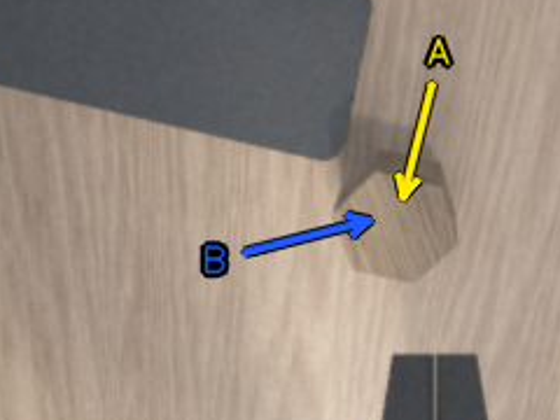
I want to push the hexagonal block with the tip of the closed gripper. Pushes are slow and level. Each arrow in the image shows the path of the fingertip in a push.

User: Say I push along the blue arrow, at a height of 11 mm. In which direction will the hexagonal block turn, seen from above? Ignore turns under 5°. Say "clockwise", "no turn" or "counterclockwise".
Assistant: no turn
